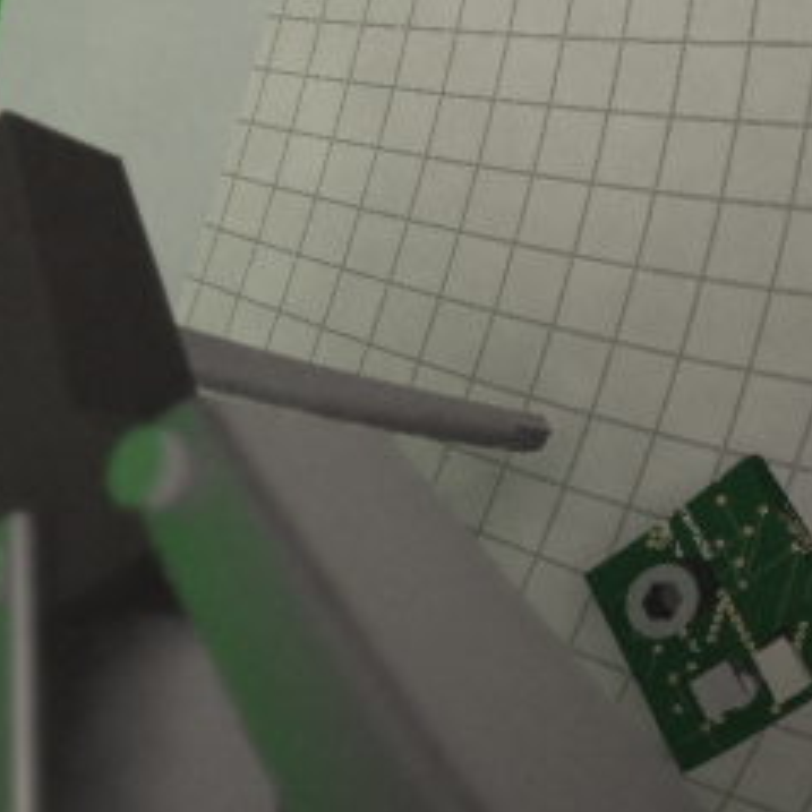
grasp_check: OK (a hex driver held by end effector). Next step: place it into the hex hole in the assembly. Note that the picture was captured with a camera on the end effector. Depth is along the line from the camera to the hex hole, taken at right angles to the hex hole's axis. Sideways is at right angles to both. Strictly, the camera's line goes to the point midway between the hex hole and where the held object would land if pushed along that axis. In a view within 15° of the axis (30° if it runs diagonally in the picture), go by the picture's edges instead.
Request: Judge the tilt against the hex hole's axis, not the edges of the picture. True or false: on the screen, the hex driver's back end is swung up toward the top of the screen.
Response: True
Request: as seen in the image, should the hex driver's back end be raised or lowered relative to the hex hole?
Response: it should be lowered.
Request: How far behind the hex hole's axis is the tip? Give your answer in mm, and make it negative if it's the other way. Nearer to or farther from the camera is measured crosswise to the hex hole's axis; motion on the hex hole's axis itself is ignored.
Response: +13.9
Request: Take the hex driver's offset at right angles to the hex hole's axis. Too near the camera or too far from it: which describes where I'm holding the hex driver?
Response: Too far from it.
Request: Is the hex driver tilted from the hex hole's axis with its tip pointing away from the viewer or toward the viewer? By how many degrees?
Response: 3° toward
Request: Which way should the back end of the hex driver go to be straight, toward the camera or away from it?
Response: Toward the camera, by 3°.
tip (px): [535, 434]
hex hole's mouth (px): [661, 601]
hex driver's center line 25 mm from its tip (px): [437, 416]
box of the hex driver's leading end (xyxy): [518, 415, 552, 452]
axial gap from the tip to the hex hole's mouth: 6.7 mm
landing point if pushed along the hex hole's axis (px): [555, 432]
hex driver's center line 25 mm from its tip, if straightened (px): [446, 441]
